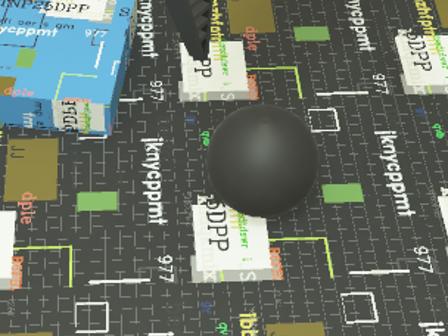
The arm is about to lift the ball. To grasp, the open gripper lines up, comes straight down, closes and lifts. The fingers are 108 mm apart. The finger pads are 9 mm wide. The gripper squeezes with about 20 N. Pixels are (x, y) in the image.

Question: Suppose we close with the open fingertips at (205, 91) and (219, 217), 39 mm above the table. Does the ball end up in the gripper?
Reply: No
